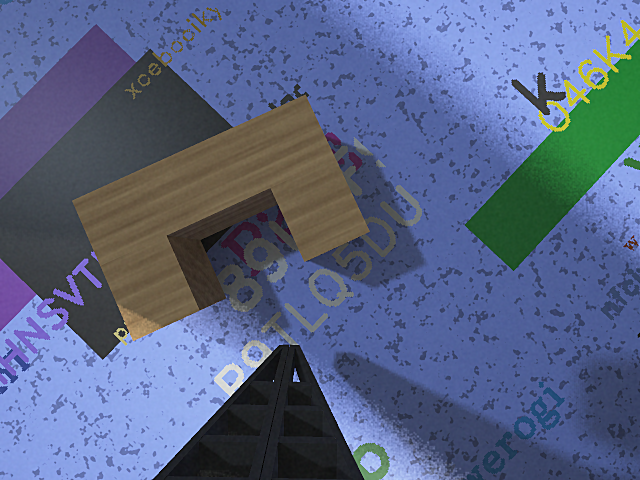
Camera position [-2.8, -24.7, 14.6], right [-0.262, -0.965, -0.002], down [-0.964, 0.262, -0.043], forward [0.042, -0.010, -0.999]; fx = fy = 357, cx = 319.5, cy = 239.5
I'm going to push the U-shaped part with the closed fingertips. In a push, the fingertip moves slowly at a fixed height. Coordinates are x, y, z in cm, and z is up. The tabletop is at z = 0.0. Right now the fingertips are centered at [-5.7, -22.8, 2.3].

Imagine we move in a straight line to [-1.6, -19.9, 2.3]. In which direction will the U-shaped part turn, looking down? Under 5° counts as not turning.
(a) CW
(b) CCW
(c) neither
a
